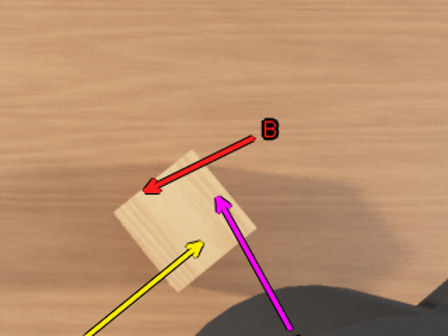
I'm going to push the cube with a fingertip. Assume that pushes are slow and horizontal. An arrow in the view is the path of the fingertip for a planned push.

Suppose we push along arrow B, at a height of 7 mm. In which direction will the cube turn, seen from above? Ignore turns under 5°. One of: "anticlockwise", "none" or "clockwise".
anticlockwise

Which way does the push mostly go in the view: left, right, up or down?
left

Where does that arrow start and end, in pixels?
From (252, 138) to (146, 190)
